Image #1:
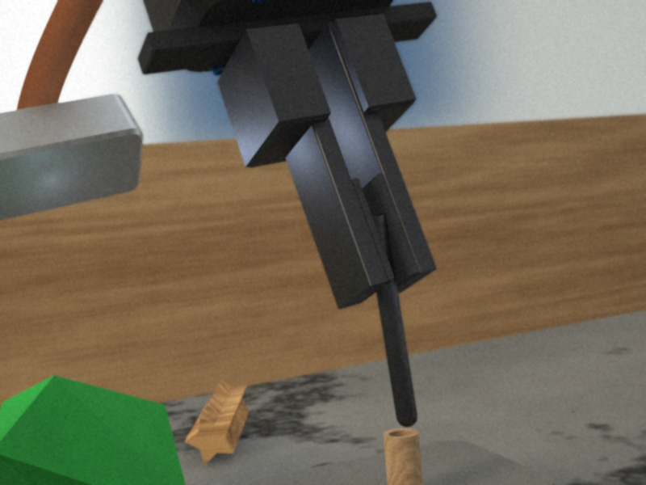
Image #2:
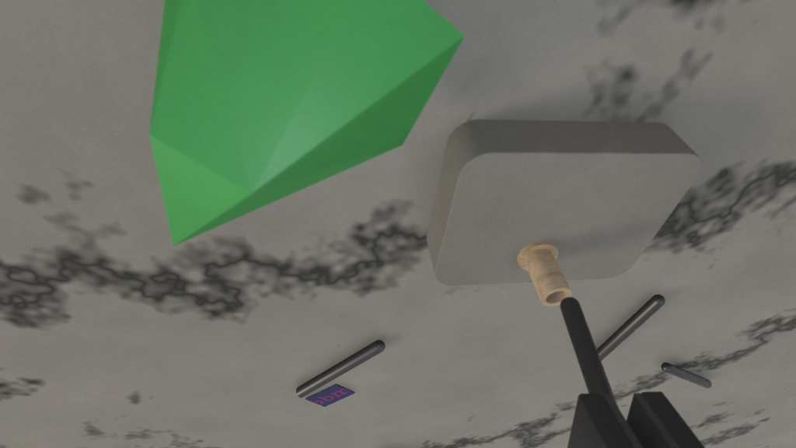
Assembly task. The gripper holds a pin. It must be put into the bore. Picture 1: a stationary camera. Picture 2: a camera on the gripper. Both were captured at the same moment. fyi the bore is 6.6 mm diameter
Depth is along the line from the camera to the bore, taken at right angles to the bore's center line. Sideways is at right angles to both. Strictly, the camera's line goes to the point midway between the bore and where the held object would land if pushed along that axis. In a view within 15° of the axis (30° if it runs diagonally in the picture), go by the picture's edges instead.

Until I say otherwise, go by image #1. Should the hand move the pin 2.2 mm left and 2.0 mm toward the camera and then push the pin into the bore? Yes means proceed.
No. Swing the pin's back end 4° right and 4° away from the camera, pivoting on its leading end. Then make that move, and push it straight in.
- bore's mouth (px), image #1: (401, 432)
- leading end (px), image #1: (408, 426)
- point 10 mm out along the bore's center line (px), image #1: (398, 397)
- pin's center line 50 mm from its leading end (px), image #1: (380, 250)
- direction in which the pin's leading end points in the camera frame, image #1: [0.16, 0.98, 0.13]
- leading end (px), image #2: (567, 298)
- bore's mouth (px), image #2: (556, 297)
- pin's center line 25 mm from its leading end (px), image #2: (593, 373)
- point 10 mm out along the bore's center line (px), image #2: (569, 324)
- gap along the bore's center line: 1.2 mm
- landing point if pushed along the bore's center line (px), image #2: (565, 295)
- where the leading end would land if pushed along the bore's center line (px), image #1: (408, 430)
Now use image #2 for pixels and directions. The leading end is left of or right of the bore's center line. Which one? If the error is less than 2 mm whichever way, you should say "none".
right
